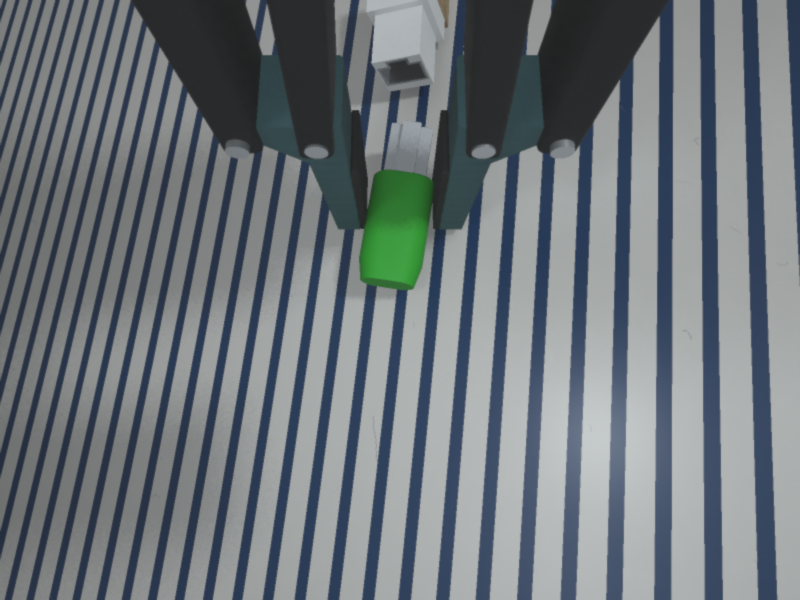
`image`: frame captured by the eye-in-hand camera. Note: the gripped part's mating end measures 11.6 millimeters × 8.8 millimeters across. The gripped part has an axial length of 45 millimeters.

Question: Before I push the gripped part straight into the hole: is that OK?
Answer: No. Tilt the gripped part's back end 5.8 degrees right, pivoting on its tip. Turn it 19.9 degrees counterclockwise, as seen from its back end. Shift the gripped part 0.4 cm left. Then guide it straight in.
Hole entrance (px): (403, 73)
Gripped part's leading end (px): (412, 131)
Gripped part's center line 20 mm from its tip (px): (401, 196)
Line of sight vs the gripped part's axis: 61.4 degrees
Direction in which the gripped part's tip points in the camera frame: [0.15, -0.97, 0.20]
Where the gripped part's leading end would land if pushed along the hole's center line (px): (415, 74)
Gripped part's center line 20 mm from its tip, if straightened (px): (408, 196)
